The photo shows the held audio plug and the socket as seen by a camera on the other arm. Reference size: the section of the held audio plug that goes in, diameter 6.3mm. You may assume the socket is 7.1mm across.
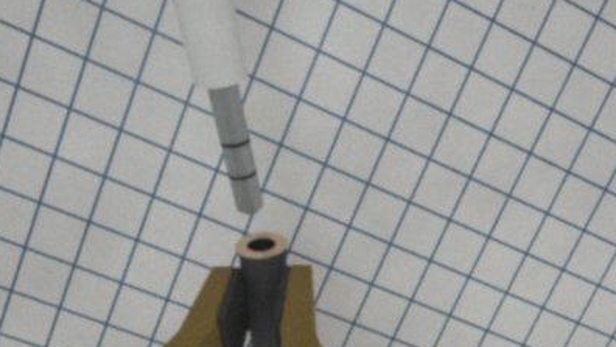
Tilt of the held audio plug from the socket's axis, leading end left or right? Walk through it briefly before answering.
Leading end at (250, 209)
30 mm back along its center line: (221, 79)
If it were straight, that would be at (234, 75)
The difference has a component of 13.2 px left
At about 5.02 px/mm, that's 13.2 / 5.02 = 2.6 mm
Its rear end leans asin(2.6 / 30) = 5° that way, so its leading end points right
Answer: Right

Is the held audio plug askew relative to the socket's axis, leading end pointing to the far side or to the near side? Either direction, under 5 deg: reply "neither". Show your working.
If it were straight, the held audio plug would be seen about 65° from end-on
It's seen about 62° from end-on
Its rear end leans 65 - 62 = 3° to the near side, so its leading end points to the far side
Answer: neither

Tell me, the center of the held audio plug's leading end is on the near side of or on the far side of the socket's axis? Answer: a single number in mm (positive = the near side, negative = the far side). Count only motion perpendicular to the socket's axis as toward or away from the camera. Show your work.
Leading end at (250, 209), socket at (261, 244)
Gap along the axis ≈ 9.1 mm
Pushed straight in, it lands at (255, 244)
Its miss has a component of 1.2 px to the far side
Scale that way ≈ 2.01 px/mm
Offset = 1.2 / 2.01 = 0.6 mm
Answer: -0.6

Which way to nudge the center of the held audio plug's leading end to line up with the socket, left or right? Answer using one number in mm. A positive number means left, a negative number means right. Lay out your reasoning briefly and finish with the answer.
Leading end at (250, 209), socket at (261, 244)
Gap along the axis ≈ 9.1 mm
Pushed straight in, it lands at (255, 244)
Its miss has a component of 6.1 px left
Scale that way ≈ 4.24 px/mm
Offset = 6.1 / 4.24 = 1.4 mm
Answer: -1.4
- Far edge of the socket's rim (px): (260, 237)
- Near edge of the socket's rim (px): (262, 252)
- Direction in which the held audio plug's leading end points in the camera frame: [0.10, 0.79, 0.60]
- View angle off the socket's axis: 61 deg
